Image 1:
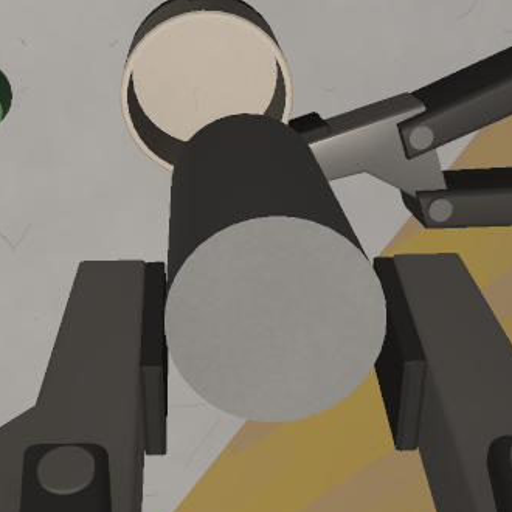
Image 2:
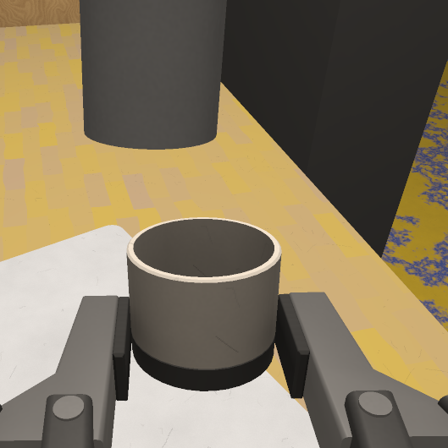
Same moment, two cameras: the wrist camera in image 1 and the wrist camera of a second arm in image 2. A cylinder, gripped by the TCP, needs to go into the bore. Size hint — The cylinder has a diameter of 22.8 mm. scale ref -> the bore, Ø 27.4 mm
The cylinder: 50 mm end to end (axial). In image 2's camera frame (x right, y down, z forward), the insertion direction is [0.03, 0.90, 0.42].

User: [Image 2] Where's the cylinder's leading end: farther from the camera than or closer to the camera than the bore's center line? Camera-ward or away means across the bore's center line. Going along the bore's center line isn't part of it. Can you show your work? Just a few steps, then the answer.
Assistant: Image 2: tip at (150, 131), bore at (203, 244)
Image 1: tip at (245, 186), bore at (206, 97)
Let g be the gap along the axis, d the offset away from image 2's camera, and s the offset to the right in image 2
s ≈ -9.4 mm
In image 2 it looks 19.5 mm out along the axis: 0.91 g + 0.41 d + 0.02 s = 19.5
In image 1 it looks 4.9 mm across the axis (right is positive): -0.98 d - 0.21 s = 4.9
Solving: g = 23.0 mm, d = -3.0 mm
=> Closer

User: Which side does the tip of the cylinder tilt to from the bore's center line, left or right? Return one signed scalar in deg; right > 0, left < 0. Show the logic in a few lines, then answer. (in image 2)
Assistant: Tip at (150, 131)
10 mm back along its center line: (151, 71)
If it were straight, that would be at (148, 71)
The difference has a component of 3.4 px right
At about 6.05 px/mm, that's 3.4 / 6.05 = 0.6 mm
Its rear end leans asin(0.6 / 10) = 3° that way, so its tip points left
=> -3

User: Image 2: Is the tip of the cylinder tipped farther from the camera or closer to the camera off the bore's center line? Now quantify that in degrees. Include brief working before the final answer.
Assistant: Tip at (150, 131)
10 mm back along its center line: (151, 71)
If it were straight, that would be at (148, 71)
The difference has a component of 0.1 px closer to the camera
At about 0.76 px/mm, that's 0.1 / 0.76 = 0.1 mm
Its rear end leans asin(0.1 / 10) = 1° that way, so its tip points farther from the camera
=> Farther, 1°

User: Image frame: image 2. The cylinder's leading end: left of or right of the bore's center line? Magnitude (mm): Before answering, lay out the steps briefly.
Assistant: Tip at (150, 131), bore at (203, 244)
Gap along the axis ≈ 23.0 mm
Pushed straight in, it lands at (154, 251)
Its miss has a component of 48.5 px left
Scale that way ≈ 5.17 px/mm
Offset = 48.5 / 5.17 = 9.4 mm
=> Left, 9.4 mm
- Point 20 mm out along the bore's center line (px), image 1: (209, 129)
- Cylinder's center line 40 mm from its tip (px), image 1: (267, 285)
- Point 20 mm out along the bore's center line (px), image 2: (203, 143)
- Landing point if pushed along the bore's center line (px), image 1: (238, 142)

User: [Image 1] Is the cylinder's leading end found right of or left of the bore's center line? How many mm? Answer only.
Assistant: Right, 4.5 mm
